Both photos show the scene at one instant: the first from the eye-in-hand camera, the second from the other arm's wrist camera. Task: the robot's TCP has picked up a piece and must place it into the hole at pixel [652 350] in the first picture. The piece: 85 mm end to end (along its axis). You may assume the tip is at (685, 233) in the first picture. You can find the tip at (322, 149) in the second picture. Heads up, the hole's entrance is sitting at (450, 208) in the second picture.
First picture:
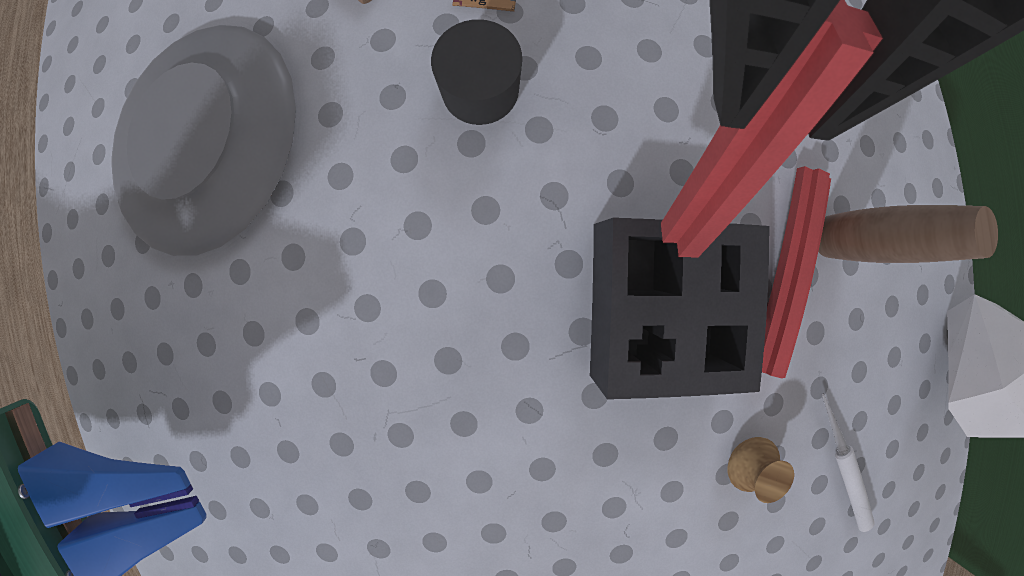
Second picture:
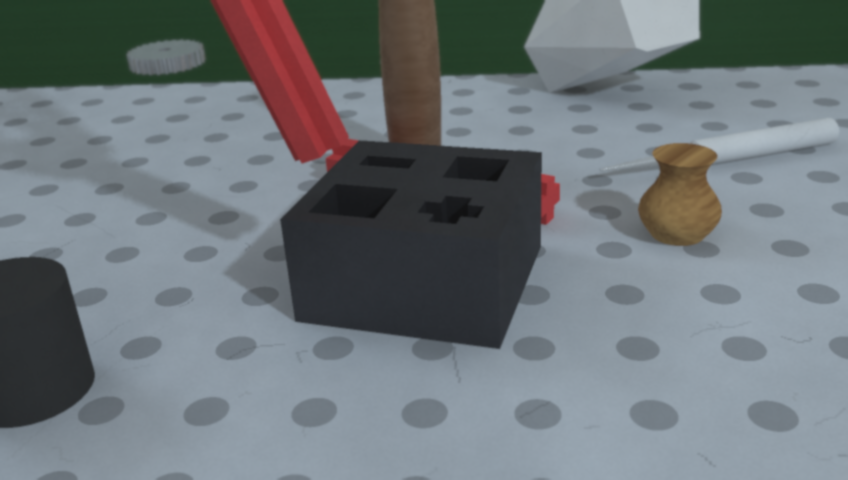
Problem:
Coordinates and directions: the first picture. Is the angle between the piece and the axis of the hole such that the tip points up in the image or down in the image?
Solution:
down
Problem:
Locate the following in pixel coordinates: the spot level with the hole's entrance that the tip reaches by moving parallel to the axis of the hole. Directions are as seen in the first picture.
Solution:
(671, 235)
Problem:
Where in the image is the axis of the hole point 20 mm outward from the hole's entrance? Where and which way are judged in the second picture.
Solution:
(447, 135)
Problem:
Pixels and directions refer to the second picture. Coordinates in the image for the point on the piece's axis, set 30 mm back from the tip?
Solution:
(269, 45)
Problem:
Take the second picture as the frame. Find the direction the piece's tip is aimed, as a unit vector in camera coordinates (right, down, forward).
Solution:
[0.40, 0.84, 0.36]
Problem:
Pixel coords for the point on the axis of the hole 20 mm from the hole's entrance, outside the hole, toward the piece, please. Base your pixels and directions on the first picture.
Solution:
(674, 364)
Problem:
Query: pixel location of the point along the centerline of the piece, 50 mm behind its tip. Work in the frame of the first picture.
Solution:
(757, 136)
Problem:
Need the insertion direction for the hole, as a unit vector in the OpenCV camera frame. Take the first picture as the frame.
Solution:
[-0.02, -0.07, 1.00]
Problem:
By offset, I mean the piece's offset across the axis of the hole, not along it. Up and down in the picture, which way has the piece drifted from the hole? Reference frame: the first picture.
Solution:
Up
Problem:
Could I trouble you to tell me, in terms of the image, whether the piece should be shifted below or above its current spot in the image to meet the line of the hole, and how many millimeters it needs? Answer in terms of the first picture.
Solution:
Below, 37.0 mm
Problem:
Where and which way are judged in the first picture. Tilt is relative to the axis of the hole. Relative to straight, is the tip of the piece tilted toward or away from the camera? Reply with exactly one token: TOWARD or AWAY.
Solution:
AWAY
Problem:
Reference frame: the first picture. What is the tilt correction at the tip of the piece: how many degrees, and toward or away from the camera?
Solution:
6.9° toward the camera
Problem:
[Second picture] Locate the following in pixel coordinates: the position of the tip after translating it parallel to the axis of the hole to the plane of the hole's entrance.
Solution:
(326, 189)
